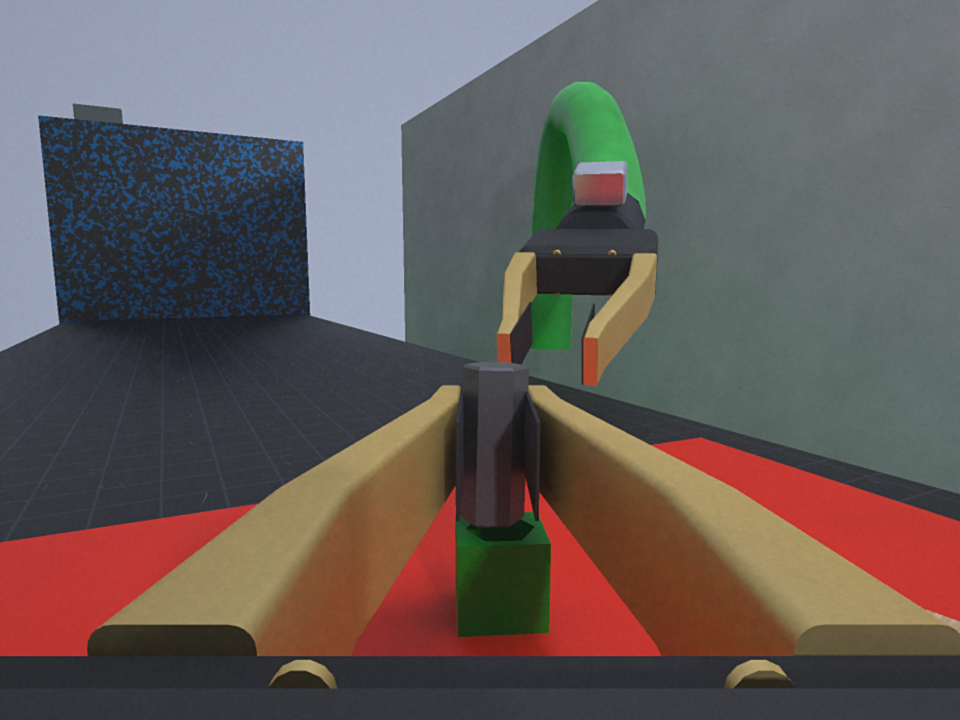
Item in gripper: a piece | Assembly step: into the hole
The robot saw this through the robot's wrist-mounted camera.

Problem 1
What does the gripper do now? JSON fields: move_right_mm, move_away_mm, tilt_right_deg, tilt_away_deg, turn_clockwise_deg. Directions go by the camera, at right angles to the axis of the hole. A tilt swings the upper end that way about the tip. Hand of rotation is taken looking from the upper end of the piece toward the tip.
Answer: {"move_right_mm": 2.4, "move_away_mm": 0.4, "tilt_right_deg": -1, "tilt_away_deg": -3, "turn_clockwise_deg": -4}
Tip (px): (491, 518)
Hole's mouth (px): (500, 527)
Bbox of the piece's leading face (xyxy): [464, 509, 519, 527]
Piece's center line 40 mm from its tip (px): (495, 376)
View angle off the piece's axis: 70°
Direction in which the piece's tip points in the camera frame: [-0.02, 1.00, 0.10]
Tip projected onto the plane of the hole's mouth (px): (491, 528)
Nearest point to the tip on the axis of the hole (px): (500, 517)
